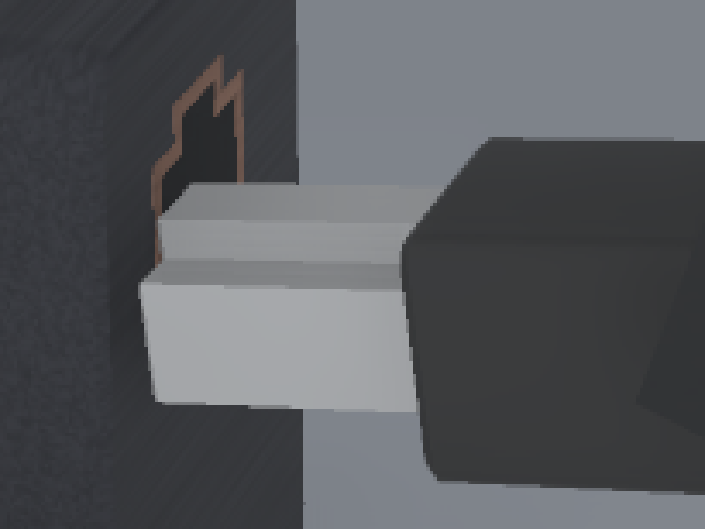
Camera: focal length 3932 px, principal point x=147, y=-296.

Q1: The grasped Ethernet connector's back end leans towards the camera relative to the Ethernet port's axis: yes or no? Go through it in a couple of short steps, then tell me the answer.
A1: If it were straight, the grasped Ethernet connector would be seen about 71° from end-on
It's seen about 68° from end-on
Its back end leans 71 - 68 = 3° towards the camera, so its tip points away from the camera
=> yes
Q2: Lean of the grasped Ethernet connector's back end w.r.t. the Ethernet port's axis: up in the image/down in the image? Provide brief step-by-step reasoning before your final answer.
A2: Tip at x=185, y=298
20 mm back along its center line: x=549, y=308
If it were straight, that would be at x=553, y=351
The difference has a component of 42.4 px up in the image
At about 19.86 px/mm, that's 42.4 / 19.86 = 2.1 mm
Its back end leans asin(2.1 / 20) = 6° that way, so its tip points down in the image
=> up
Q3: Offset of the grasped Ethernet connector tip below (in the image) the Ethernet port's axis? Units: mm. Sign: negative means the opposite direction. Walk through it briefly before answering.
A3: Tip at x=185, y=298, Ethernet port at x=200, y=192
Gap along the axis ≈ 1.9 mm
Pushed straight in, it lands at x=151, y=293
Its miss has a component of 106.9 px down in the image
Scale that way ≈ 18.79 px/mm
Offset = 106.9 / 18.79 = 5.7 mm
=> 5.7
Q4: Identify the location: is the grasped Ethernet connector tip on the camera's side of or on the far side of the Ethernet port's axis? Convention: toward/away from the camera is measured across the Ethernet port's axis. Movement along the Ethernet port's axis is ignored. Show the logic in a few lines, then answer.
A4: Tip at x=185, y=298, Ethernet port at x=200, y=192
Gap along the axis ≈ 1.9 mm
Pushed straight in, it lands at x=151, y=293
Its miss has a component of 34.4 px towards the camera
Scale that way ≈ 6.06 px/mm
Offset = 34.4 / 6.06 = 5.7 mm
=> camera's side
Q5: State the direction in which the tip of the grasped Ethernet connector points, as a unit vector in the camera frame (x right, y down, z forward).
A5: [-0.92, 0.03, 0.39]
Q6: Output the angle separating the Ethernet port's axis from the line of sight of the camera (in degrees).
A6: 71
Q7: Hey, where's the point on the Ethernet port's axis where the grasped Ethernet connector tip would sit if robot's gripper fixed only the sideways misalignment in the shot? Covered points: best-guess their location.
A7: x=233, y=196
